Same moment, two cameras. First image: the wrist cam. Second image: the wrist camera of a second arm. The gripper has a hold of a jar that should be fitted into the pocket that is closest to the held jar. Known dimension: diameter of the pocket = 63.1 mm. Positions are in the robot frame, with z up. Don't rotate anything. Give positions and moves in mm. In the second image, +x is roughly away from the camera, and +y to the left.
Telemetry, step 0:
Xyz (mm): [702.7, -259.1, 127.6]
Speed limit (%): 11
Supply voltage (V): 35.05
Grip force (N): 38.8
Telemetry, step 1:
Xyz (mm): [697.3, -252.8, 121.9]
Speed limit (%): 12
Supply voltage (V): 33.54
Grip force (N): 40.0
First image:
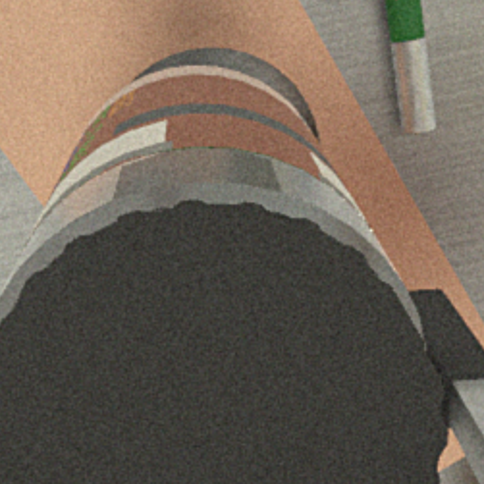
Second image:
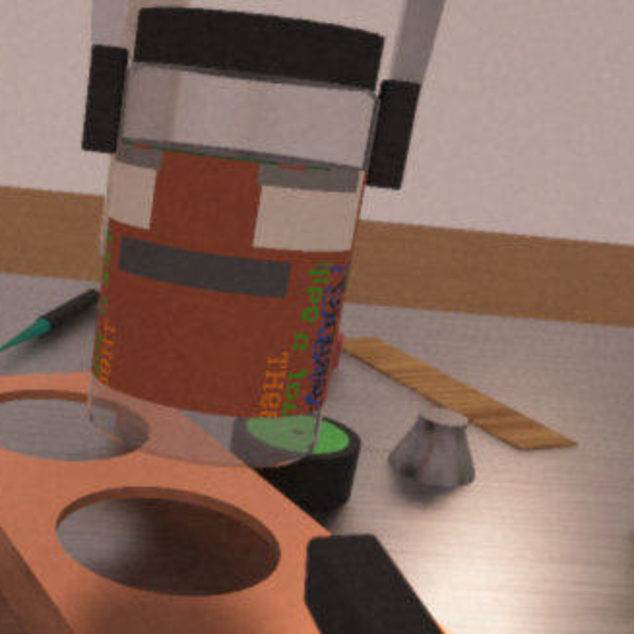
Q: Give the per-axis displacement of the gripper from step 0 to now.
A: [-5.4, 6.3, -5.7]

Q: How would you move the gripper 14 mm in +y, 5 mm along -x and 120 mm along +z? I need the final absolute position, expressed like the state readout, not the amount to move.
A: [692.3, -238.8, 241.9]

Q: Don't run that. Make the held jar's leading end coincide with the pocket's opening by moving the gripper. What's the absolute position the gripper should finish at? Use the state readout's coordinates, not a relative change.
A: [696.4, -248.1, 89.7]
